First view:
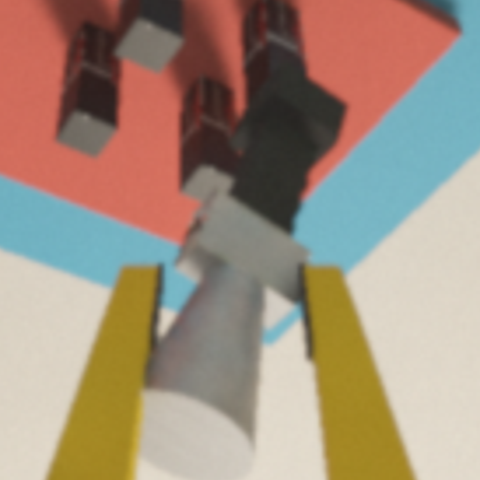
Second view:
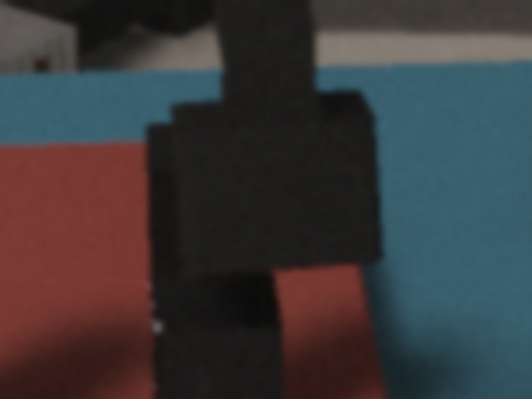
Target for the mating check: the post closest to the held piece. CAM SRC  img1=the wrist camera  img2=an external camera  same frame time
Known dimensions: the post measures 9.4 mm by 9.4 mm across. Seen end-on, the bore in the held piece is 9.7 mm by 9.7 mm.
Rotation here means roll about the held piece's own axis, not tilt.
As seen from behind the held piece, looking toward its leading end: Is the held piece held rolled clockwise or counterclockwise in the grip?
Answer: clockwise
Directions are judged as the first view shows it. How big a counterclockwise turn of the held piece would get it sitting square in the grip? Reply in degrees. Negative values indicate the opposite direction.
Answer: +32.7
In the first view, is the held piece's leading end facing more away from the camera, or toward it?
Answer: away
